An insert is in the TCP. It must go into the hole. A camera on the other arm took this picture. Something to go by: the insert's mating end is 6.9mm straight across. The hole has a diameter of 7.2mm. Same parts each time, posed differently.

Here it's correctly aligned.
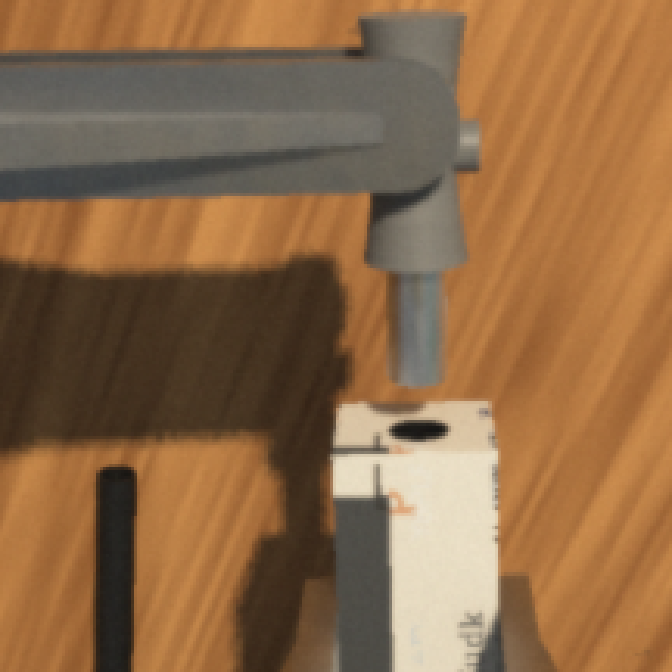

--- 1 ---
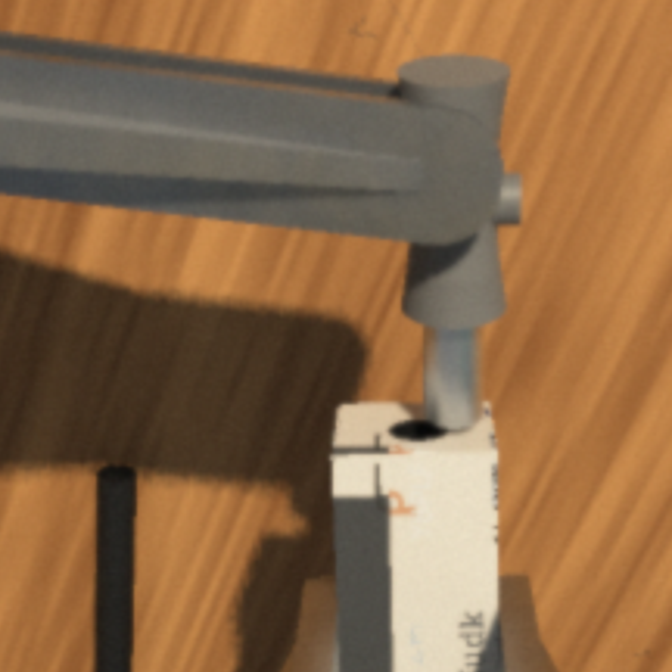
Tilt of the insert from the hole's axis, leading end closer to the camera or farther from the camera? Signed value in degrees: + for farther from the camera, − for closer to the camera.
10

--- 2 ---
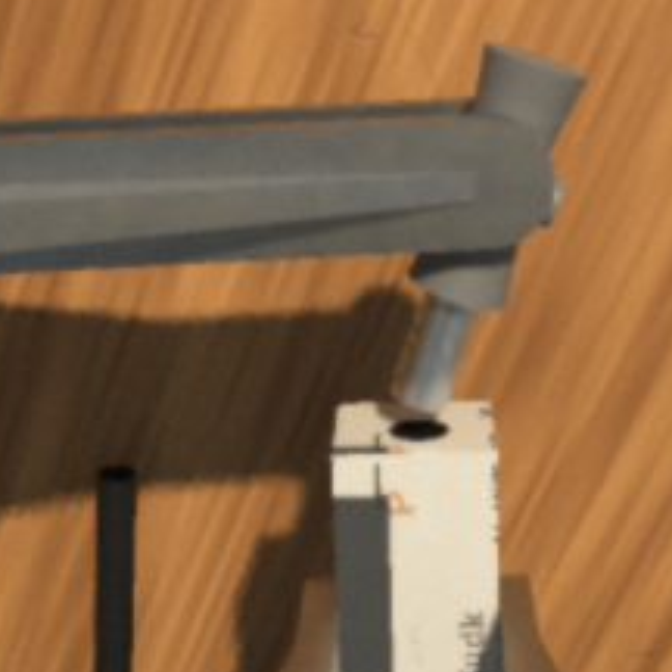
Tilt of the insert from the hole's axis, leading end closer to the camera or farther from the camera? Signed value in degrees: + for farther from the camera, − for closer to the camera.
2

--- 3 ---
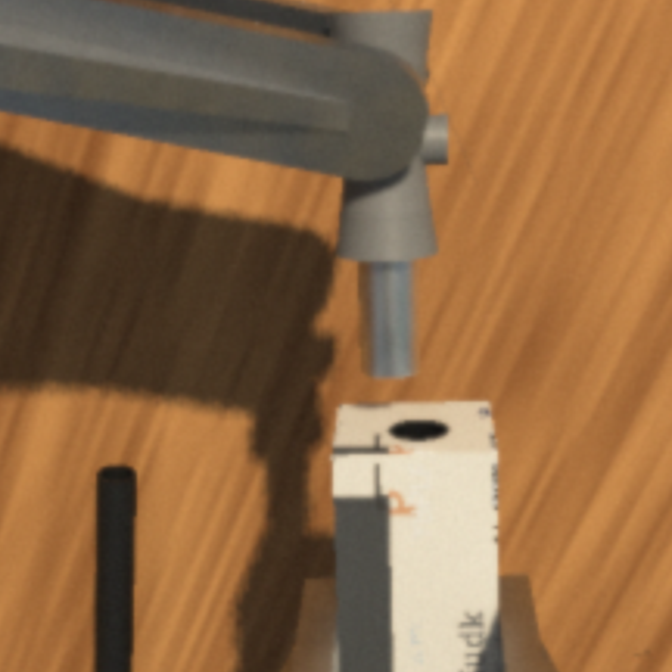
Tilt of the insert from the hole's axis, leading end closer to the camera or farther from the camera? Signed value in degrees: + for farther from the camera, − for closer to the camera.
-4

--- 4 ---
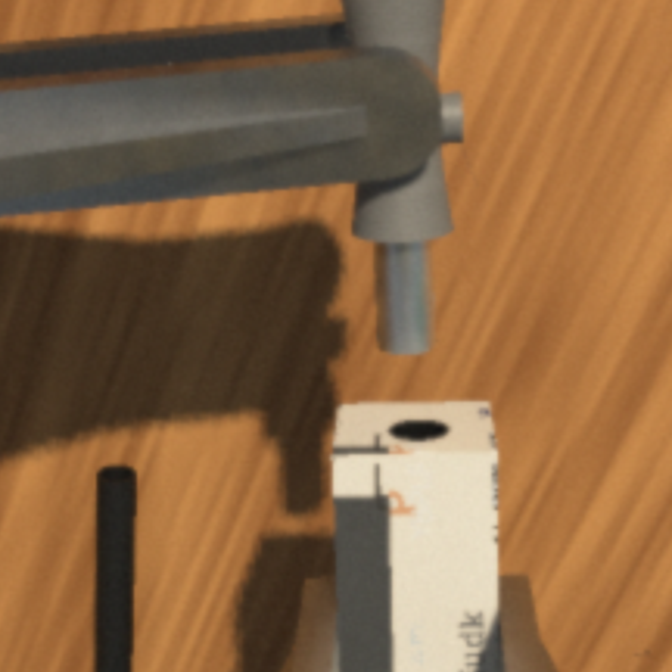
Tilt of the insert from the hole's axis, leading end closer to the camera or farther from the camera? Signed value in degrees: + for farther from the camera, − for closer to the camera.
1
